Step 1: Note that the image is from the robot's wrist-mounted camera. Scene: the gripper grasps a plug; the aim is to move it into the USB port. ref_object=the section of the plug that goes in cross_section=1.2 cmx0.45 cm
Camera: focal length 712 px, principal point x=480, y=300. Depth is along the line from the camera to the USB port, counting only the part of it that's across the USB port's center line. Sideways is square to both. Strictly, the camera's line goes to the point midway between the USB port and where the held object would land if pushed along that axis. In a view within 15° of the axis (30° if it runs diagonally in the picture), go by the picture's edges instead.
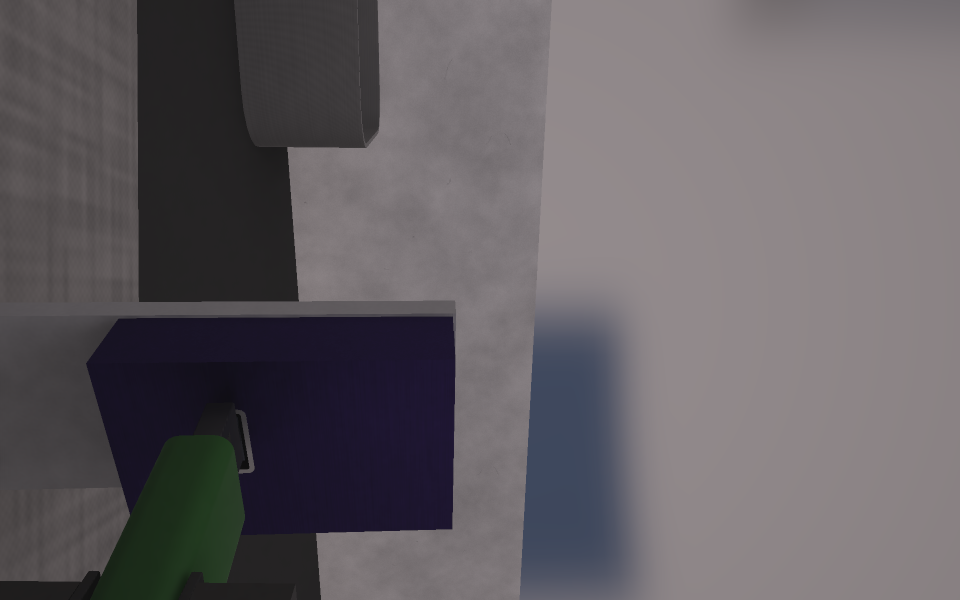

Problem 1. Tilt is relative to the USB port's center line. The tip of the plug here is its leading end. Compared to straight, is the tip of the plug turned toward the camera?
No
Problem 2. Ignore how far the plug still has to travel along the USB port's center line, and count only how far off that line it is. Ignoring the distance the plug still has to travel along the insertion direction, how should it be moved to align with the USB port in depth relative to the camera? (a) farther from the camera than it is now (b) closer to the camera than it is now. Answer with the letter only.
a
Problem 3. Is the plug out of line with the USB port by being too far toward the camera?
Yes
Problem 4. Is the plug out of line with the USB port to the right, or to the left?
left
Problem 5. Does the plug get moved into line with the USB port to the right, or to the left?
right
